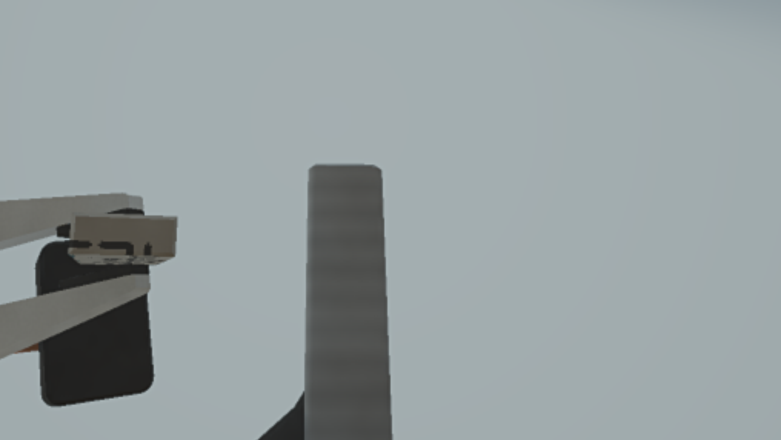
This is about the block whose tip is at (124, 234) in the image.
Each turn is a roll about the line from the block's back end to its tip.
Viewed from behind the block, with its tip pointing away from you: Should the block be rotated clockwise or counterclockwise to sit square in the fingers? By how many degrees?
8.2° clockwise

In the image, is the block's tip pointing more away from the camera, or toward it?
toward
